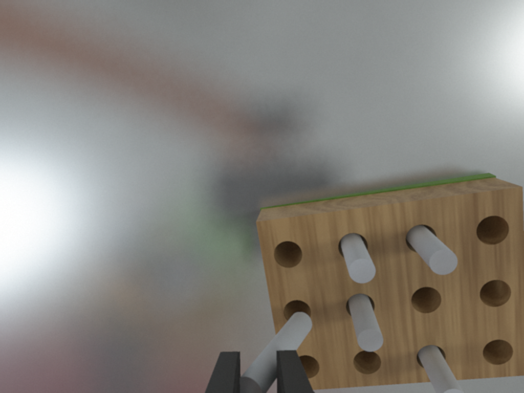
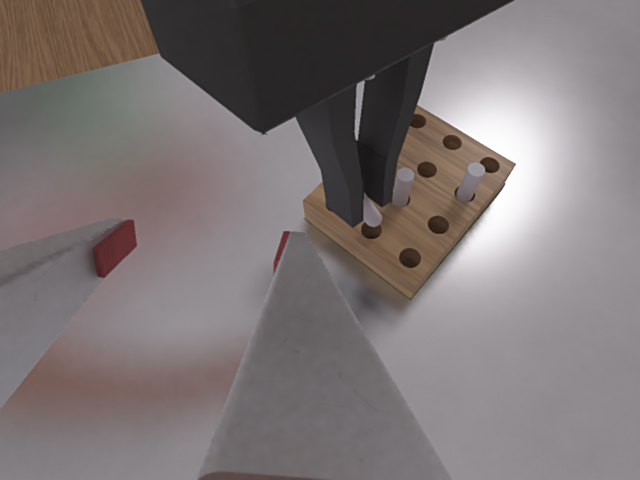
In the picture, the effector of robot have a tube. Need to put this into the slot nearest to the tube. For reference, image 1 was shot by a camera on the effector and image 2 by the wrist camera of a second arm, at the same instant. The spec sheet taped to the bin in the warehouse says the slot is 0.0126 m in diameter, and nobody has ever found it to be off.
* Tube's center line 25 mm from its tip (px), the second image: [364, 207]
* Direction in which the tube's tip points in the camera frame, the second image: [0.31, 0.21, 0.93]
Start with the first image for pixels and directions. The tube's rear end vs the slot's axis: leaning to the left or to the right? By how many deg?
Left, 21 degrees
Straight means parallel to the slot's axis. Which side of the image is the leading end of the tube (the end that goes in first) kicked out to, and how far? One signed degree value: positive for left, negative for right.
-21°
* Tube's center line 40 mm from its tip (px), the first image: [258, 377]
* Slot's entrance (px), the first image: [297, 312]
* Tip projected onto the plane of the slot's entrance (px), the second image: [373, 226]
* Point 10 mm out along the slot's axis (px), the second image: [372, 221]
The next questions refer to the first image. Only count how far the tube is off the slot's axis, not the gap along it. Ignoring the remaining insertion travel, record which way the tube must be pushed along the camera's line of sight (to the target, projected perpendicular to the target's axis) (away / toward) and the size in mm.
Away, 0.9 mm
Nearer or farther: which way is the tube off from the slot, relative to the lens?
Nearer
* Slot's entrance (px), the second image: [371, 229]
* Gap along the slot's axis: 8.7 mm
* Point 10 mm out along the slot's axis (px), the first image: [296, 324]
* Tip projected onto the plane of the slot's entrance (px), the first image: [302, 311]
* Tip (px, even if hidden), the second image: [374, 219]
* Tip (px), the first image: [302, 321]
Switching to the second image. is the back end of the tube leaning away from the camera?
no
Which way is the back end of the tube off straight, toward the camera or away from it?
Toward the camera, by 16°.
